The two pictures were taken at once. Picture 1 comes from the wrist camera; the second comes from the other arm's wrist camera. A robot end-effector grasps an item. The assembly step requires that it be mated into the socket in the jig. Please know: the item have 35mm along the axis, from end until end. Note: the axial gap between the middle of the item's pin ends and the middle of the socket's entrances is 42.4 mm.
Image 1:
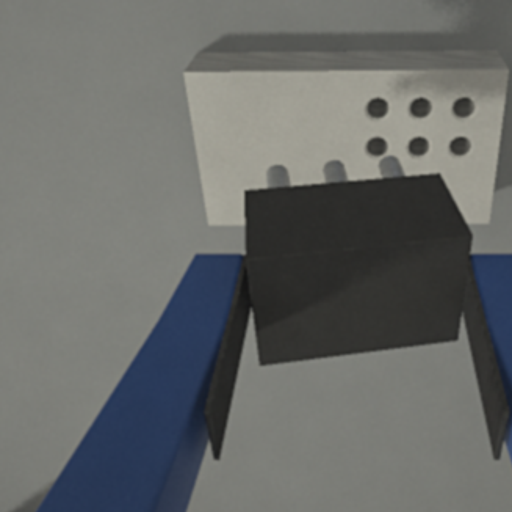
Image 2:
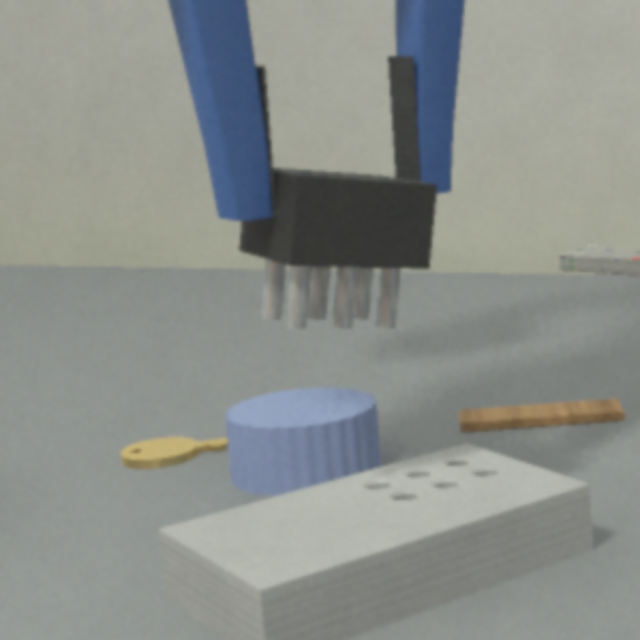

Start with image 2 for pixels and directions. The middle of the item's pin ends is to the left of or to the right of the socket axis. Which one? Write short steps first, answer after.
Leading end at [329, 322], socket at [432, 477]
Gap along the axis ≈ 42.4 mm
Pushed straight in, it lands at [342, 496]
Its miss has a component of 90.7 px to the left
Scale that way ≈ 4.13 px/mm
Offset = 90.7 / 4.13 = 22.0 mm
Answer: left

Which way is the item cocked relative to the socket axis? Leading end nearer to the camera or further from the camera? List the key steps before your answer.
If it were straight, the item would be seen about 79° from end-on
It's seen about 81° from end-on
Its back end leans 81 - 79 = 2° further from the camera, so its leading end points nearer to the camera
Answer: nearer

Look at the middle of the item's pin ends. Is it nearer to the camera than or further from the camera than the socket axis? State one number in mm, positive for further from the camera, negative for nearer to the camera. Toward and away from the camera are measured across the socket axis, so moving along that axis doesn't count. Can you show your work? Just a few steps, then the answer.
Image 2: leading end at [329, 322], socket at [432, 477]
Image 1: leading end at [334, 192], socket at [420, 128]
Let g be the gap along the axis, d the offset away from image 2's camera, and s the offset to the right in image 2
s ≈ -22.0 mm
In image 2 it looks 37.7 mm out along the axis: 0.95 g + 0.31 d + 0.01 s = 37.7
In image 1 it looks 9.5 mm out along the axis: 0.44 g - 0.63 d + 0.64 s = 9.5
Solving: g = 42.5 mm, d = -7.8 mm
Answer: -7.8

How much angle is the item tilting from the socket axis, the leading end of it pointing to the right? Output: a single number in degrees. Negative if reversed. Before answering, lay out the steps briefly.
Leading end at [329, 322]
30 mm back along its center line: [340, 195]
If it were straight, that would be at [318, 195]
The difference has a component of 21.6 px to the right
At about 4.33 px/mm, that's 21.6 / 4.33 = 5.0 mm
Its back end leans asin(5.0 / 30) = 10° that way, so its leading end points to the left
Answer: -10
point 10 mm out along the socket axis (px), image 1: [423, 144]
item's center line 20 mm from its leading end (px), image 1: [348, 250]
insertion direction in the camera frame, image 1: [0.00, -0.52, 0.85]
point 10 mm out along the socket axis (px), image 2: [429, 438]
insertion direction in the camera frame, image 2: [0.06, 0.99, 0.14]
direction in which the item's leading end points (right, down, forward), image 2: [-0.10, 0.99, 0.08]
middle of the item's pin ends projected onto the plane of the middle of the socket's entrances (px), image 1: [338, 113]

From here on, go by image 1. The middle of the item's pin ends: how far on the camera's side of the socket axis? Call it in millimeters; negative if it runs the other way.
6.7

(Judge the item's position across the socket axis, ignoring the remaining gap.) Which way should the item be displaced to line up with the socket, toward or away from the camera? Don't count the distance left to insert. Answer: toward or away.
away

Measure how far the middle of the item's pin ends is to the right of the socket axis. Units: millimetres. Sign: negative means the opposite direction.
-22.4

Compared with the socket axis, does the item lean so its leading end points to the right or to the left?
left

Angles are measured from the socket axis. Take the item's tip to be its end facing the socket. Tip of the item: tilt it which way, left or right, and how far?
9° to the right
